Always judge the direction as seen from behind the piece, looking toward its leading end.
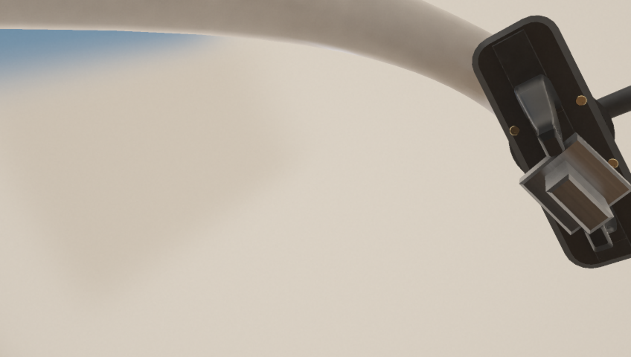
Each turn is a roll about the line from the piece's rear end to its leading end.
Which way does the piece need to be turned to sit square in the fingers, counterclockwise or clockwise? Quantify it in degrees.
counterclockwise, 18 degrees

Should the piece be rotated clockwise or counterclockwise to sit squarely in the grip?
counterclockwise
